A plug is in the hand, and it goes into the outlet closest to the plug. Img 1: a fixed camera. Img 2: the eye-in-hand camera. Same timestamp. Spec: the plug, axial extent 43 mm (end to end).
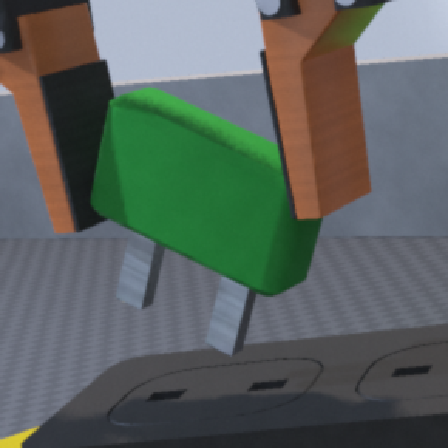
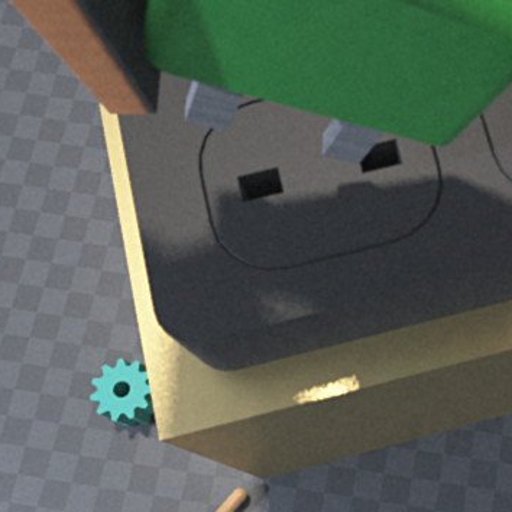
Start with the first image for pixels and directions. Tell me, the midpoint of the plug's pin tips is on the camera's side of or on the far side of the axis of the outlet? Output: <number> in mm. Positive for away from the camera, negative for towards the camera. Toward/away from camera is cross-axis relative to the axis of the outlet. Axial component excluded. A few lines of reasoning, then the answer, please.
The first image: tip at [178, 325], outlet at [216, 390]
The second image: tip at [275, 134], outlet at [320, 170]
Let g be the gap along the axis, d the offset away from the first image's camera, and s the offset to the right in the first image
s ≈ -4.7 mm
In the first image it looks 14.5 mm out along the axis: 0.96 g + 0.29 d = 14.5
In the second image it looks 7.3 mm out along the axis: 0.48 g + 0.82 d + 0.3 s = 7.3
Solving: g = 14.5 mm, d = 2.2 mm
So: 2.2
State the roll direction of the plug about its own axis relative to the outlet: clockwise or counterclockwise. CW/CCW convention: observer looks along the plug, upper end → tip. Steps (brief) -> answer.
Across its tip, its midline runs from [121, 296] to [236, 355]
Matched to the outlet, that would run from [112, 302] to [244, 348]
So it's rolled about 15° clockwise
So: clockwise
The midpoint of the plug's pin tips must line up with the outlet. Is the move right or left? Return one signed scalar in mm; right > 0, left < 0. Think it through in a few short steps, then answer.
Tip at [178, 325], outlet at [216, 390]
Gap along the axis ≈ 14.6 mm
Pushed straight in, it lands at [193, 392]
Its miss has a component of 23.5 px left
Scale that way ≈ 4.98 px/mm
Offset = 23.5 / 4.98 = 4.7 mm
So: 4.7
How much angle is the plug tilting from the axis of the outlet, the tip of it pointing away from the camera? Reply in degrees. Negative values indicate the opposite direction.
17
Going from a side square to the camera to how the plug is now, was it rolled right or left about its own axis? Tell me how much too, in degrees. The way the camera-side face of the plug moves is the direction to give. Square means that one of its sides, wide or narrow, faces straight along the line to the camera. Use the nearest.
left, 29°
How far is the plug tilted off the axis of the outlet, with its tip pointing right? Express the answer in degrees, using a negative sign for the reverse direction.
-22
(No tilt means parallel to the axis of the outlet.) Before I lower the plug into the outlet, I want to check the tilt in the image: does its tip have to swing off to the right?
Yes
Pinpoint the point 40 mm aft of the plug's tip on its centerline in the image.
[220, 146]
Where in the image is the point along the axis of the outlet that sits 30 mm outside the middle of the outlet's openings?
[185, 249]
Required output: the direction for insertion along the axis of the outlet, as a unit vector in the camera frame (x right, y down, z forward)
[0.15, 0.95, 0.28]
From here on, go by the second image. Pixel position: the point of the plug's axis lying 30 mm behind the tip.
[341, 21]
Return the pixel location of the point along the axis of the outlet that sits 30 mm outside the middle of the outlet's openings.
[288, 69]
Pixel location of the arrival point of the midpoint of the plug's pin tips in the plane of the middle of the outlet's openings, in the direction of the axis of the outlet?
[292, 176]
